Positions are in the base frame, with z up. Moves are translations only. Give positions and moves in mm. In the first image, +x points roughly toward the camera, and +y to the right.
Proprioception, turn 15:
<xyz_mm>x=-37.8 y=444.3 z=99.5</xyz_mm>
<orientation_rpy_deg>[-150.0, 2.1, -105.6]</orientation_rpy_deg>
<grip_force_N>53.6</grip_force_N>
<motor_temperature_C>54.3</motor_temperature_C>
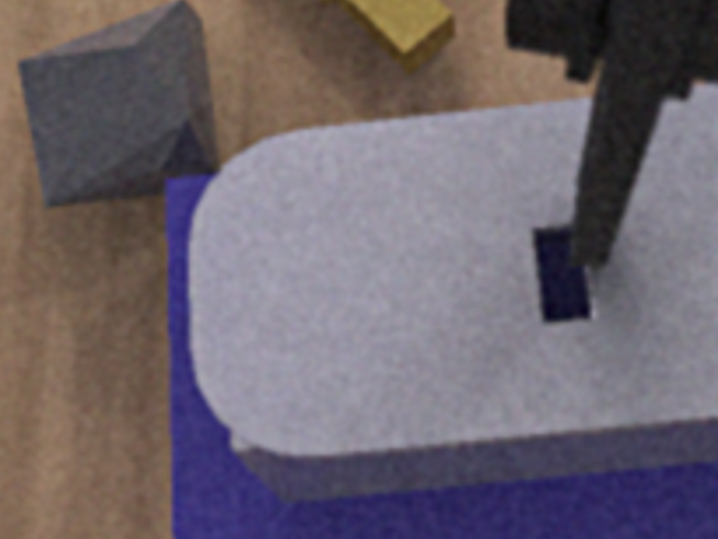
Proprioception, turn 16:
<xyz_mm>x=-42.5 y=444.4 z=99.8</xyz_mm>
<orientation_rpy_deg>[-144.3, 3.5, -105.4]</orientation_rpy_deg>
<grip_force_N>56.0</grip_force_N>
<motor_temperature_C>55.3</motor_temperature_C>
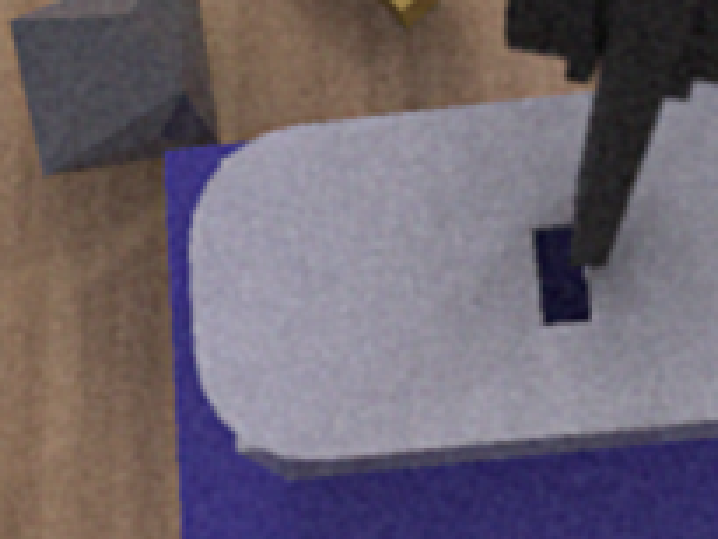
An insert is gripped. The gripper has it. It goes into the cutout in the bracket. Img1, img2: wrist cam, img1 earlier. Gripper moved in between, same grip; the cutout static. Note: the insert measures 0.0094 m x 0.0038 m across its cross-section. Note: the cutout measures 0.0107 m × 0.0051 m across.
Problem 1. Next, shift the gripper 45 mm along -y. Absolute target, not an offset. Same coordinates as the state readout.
x=-42.5 y=399.4 z=99.8
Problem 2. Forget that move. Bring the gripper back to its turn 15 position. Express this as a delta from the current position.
x=4.7 y=-0.1 z=-0.3
